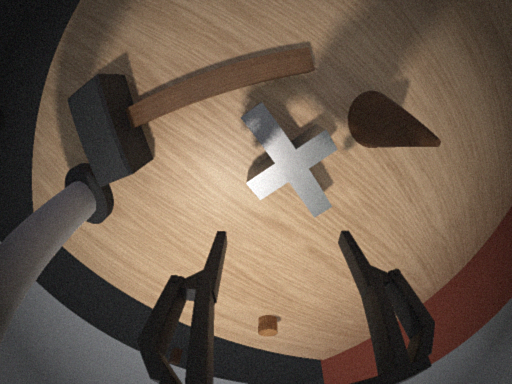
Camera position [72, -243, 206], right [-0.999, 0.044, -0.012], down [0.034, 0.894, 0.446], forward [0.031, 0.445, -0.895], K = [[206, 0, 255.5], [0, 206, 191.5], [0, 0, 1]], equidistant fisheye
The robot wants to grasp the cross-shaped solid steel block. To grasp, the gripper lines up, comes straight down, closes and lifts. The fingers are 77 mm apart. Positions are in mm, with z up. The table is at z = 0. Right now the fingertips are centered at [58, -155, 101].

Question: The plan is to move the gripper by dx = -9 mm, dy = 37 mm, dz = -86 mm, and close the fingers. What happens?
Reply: The fingers miss it, and close on air.

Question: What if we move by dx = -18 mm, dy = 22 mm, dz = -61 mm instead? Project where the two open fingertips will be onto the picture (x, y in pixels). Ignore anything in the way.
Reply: [256, 215] and [333, 215]

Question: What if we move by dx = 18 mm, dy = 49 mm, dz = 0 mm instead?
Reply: [213, 283] and [306, 284]

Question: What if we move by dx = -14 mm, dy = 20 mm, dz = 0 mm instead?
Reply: [249, 259] and [350, 256]

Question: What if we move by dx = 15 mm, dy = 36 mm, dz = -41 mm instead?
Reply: [221, 240] and [303, 240]

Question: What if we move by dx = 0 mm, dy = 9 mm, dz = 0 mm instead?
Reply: [228, 247] and [337, 246]

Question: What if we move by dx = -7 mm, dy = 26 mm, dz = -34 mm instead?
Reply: [244, 236] and [330, 235]

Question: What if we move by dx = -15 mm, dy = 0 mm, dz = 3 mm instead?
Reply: [249, 240] and [359, 237]

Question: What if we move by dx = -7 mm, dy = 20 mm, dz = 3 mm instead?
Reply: [240, 262] and [343, 259]
